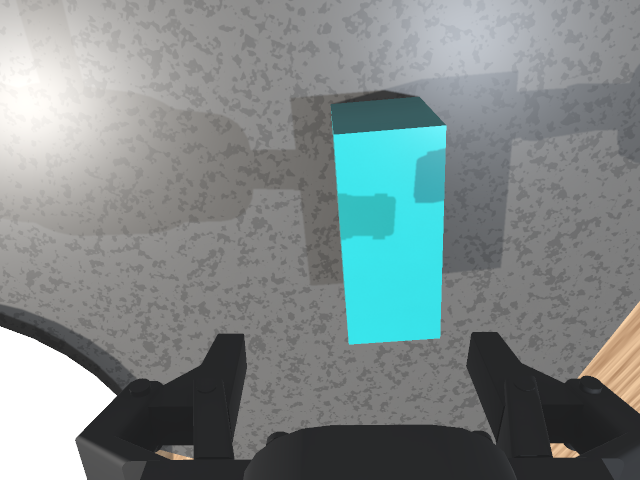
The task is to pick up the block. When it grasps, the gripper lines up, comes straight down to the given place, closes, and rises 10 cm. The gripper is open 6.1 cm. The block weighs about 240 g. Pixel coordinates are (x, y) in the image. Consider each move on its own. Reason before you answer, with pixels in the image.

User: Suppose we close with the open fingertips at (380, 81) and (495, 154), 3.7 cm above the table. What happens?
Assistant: Way in: clear.
The fingers overlap it by 2.1 cm from their tips.
They meet a corner or a slope.
That's too steep for friction to hold.
Answer: It slips out as the fingers close.

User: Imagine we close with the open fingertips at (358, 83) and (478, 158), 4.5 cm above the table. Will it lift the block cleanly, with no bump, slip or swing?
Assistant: Way in: clear.
The fingers overlap it by 1.4 cm from their tips.
They meet a corner or a slope.
That's too steep for friction to hold.
Answer: No.

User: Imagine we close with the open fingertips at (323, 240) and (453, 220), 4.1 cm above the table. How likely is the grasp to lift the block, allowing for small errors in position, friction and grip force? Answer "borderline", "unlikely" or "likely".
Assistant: Way in: clear.
The fingers overlap it by 1.7 cm from their tips.
Width at the pads: 4.4 cm
Once gripped, the pads press on it about 5° from head-on.
Weight: about 240 g
Center of mass: (384, 219), 0.1 cm horizontally from the middle of where it's gripped
The pads can hold that.
Answer: likely

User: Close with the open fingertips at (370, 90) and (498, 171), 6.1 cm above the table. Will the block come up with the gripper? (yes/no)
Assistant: Way in: clear.
Between the pads: nothing. They close 0.3 cm short of it.
Answer: no

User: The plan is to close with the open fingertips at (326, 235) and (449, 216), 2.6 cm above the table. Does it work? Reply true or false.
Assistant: Way in: clear.
The fingers overlap it by 3.2 cm from their tips.
Width at the pads: 4.7 cm
Once gripped, the pads press on it about 5° from head-on.
Weight: about 240 g
Center of mass: (384, 219), 0.5 cm horizontally from the middle of where it's gripped
The pads can hold that.
Answer: true

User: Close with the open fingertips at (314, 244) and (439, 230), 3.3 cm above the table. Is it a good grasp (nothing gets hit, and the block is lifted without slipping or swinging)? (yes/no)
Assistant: Way in: clear.
The fingers overlap it by 2.5 cm from their tips.
Width at the pads: 4.5 cm
Once gripped, the pads press on it about 5° from head-on.
Weight: about 240 g
Center of mass: (384, 219), 0.8 cm horizontally from the middle of where it's gripped
The pads can hold that.
Answer: yes

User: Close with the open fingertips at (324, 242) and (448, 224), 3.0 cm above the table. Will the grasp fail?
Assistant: Way in: clear.
The fingers overlap it by 2.8 cm from their tips.
Width at the pads: 4.6 cm
Once gripped, the pads press on it about 5° from head-on.
Weight: about 240 g
Center of mass: (384, 219), 0.8 cm horizontally from the middle of where it's gripped
The pads can hold that.
Answer: No.

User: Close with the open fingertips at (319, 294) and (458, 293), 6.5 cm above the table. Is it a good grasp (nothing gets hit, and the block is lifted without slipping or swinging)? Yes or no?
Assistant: Way in: clear.
Between the pads: nothing. They close 0.7 cm short of it.
Answer: No
